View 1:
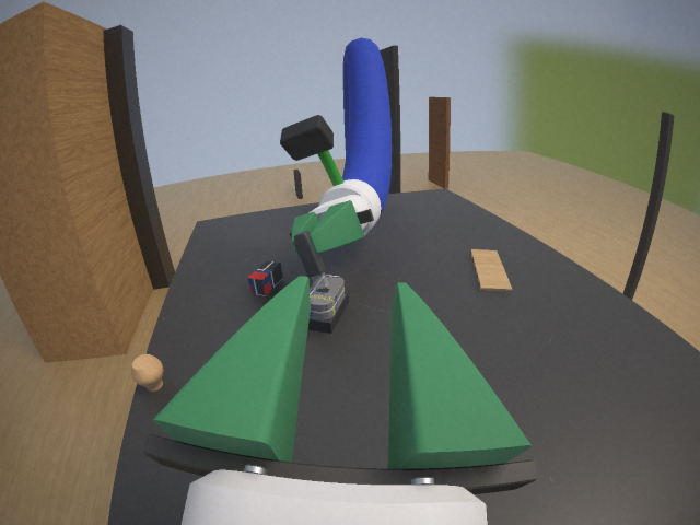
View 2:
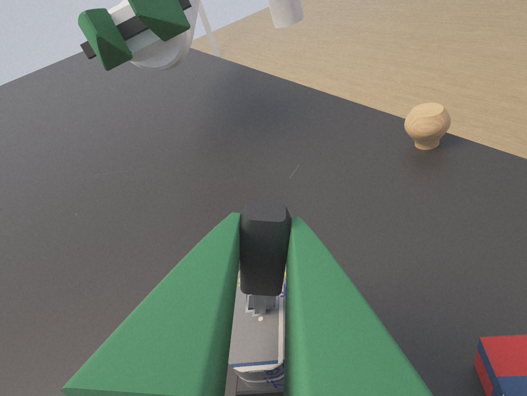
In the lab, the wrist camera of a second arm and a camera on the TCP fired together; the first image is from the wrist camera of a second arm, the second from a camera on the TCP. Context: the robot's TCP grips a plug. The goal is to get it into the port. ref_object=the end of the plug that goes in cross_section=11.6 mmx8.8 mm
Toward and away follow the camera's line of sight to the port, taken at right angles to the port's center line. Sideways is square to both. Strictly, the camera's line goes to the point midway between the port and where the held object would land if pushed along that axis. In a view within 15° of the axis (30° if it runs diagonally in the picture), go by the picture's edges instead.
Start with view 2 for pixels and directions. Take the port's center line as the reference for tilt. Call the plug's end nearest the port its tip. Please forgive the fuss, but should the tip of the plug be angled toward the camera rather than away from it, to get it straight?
Yes
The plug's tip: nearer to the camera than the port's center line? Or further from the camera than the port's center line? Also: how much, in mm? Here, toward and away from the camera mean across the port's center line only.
1.4 mm nearer
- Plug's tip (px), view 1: [322, 287]
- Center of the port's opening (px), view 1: [322, 290]
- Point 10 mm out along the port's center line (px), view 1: [321, 281]
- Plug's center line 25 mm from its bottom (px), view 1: [313, 263]
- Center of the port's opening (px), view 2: [262, 301]
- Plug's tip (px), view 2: [260, 301]
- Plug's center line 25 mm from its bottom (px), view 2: [262, 267]
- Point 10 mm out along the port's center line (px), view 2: [255, 287]
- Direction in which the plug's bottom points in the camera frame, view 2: [-0.04, 0.72, 0.69]
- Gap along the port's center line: 2.1 mm
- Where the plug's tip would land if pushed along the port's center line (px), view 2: [261, 304]
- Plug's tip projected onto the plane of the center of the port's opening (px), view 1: [323, 289]
